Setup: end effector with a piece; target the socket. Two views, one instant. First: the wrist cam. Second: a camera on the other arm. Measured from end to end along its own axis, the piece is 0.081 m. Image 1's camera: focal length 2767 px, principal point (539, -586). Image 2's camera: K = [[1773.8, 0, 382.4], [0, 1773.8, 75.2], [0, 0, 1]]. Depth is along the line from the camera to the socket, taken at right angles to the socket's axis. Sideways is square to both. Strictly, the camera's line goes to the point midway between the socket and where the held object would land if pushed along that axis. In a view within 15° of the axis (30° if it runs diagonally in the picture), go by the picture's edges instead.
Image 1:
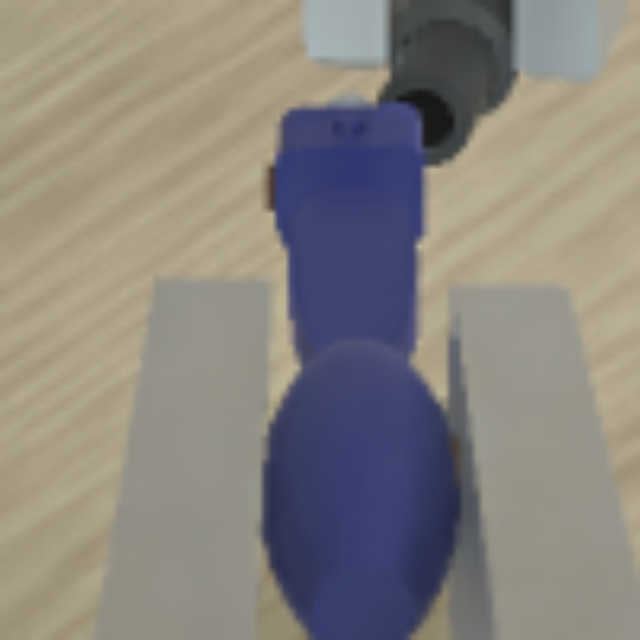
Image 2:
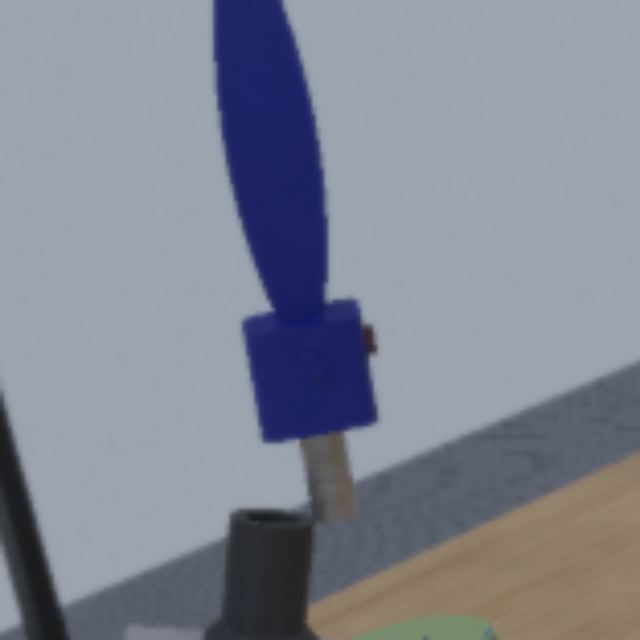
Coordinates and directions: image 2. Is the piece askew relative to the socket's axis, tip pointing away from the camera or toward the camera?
Away
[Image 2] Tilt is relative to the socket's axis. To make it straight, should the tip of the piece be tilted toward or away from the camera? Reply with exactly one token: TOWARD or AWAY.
TOWARD
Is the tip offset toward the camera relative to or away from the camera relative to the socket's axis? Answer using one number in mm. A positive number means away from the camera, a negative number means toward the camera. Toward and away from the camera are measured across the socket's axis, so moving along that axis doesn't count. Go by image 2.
0.2
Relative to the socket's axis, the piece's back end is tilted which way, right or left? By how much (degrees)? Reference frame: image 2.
14° left
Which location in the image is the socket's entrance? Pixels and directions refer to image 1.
(422, 120)
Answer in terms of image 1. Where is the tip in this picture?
(349, 118)
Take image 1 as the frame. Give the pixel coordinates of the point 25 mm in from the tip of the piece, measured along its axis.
(352, 227)
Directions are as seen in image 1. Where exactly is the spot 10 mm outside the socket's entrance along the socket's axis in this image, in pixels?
(393, 179)
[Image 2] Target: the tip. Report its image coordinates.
(335, 514)
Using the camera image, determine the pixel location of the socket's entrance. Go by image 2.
(272, 517)
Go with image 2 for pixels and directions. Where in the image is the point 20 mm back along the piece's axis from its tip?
(299, 304)
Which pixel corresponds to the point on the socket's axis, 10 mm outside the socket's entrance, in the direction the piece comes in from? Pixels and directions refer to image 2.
(282, 408)
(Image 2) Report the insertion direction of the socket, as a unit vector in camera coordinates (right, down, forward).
[-0.09, 1.00, -0.04]
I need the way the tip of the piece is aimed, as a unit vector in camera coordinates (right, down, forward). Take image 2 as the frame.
[0.16, 0.98, 0.13]
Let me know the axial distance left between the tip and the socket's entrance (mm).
0.7
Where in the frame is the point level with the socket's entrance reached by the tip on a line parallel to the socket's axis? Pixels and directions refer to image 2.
(334, 522)
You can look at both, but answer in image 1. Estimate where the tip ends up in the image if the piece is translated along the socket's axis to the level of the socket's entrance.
(351, 114)
